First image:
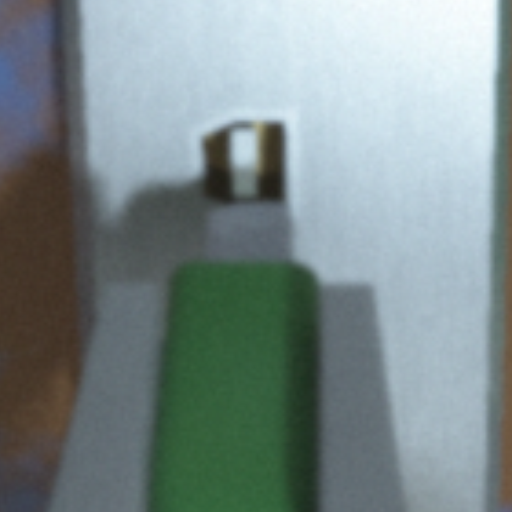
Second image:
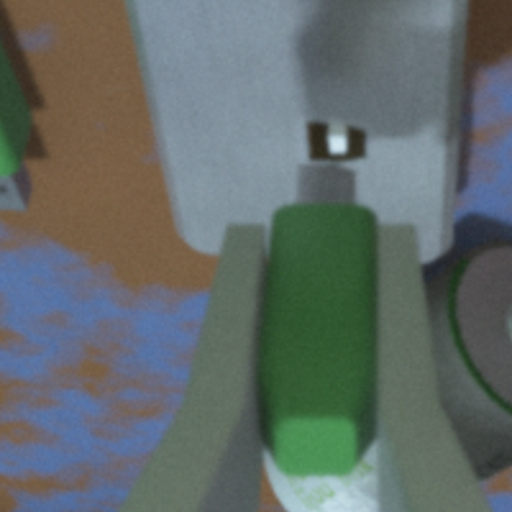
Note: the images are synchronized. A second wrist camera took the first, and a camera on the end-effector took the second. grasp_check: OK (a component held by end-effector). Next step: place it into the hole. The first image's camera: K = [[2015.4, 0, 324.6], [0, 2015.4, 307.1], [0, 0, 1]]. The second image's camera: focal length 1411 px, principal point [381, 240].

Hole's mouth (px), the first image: [244, 165]
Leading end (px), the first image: [249, 236]
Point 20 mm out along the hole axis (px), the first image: [249, 230]
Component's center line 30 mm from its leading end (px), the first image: [238, 461]
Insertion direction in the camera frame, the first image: [-0.06, -0.35, 0.94]
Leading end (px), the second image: [328, 187]
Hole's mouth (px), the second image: [336, 142]
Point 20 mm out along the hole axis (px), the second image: [324, 266]
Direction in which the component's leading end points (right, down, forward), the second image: [0.00, -0.62, 0.79]
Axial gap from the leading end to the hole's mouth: 10 mm
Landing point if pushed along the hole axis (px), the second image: [334, 125]
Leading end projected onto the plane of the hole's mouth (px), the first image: [247, 203]
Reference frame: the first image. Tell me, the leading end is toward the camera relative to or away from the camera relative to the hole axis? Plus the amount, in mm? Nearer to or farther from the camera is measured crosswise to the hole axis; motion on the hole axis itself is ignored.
Away, 4 mm
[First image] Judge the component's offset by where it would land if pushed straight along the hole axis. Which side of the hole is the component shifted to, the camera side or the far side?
The far side, 4 mm.
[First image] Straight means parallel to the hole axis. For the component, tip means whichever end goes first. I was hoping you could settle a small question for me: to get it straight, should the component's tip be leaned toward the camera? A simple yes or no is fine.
No
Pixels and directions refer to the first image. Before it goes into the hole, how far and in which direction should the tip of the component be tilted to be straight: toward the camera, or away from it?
18° away from the camera
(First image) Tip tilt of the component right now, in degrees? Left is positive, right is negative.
-4°
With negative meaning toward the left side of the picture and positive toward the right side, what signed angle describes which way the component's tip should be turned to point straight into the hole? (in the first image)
-4°
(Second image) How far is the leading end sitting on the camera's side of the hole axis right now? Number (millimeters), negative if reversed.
4
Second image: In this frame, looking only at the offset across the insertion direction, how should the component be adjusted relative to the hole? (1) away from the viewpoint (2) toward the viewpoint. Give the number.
1
